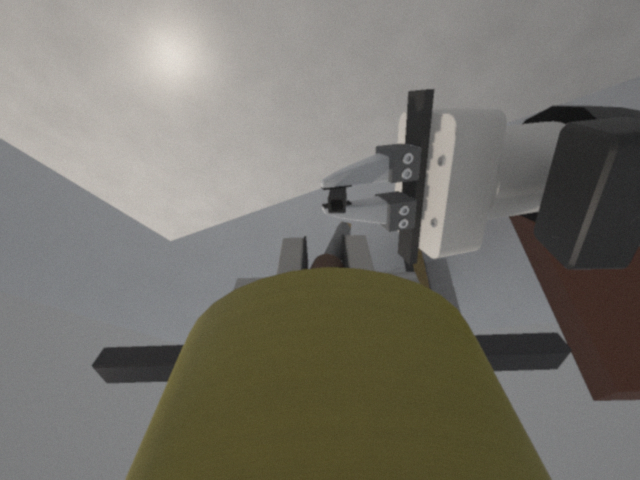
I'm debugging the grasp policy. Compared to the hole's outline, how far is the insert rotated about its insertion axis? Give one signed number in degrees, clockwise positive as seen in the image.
9.1°

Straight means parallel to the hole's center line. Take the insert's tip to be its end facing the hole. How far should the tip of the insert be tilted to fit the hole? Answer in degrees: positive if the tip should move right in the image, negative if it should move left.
-8.0°

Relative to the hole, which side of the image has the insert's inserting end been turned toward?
Right

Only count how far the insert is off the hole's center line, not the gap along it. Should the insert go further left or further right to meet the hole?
left

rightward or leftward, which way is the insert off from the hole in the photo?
rightward

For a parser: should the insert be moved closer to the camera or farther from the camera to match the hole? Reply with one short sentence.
It should be moved closer to the camera.

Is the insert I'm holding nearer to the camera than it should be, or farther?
It's farther than it should be.

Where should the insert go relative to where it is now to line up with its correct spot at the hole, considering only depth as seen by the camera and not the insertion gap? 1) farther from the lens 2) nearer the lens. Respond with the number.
2
